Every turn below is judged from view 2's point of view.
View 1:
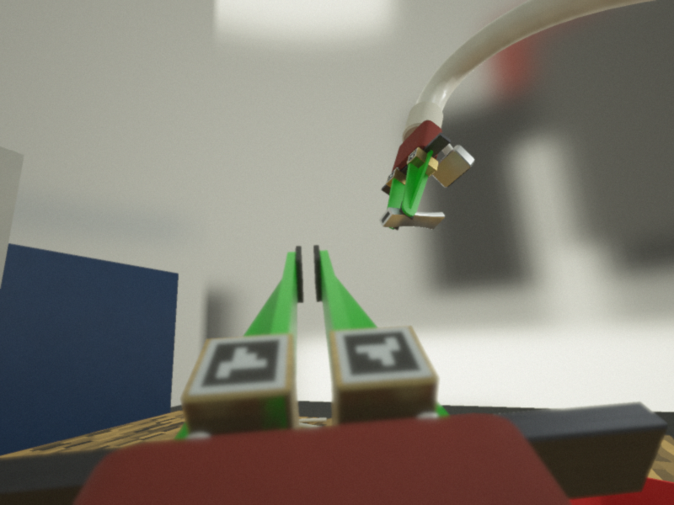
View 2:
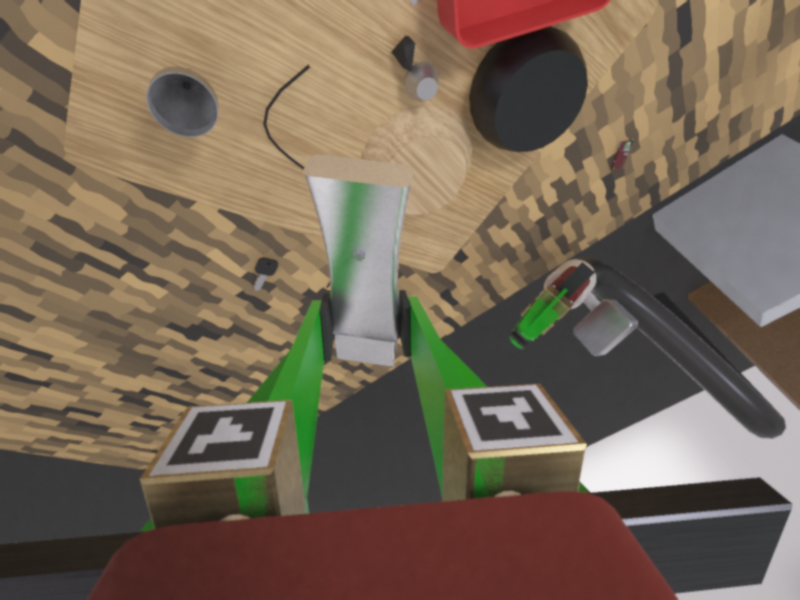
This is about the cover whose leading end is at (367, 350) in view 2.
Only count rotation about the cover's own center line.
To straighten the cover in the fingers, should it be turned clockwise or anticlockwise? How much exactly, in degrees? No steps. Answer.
Anticlockwise, 13°
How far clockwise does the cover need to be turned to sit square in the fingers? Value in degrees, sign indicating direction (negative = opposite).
-13
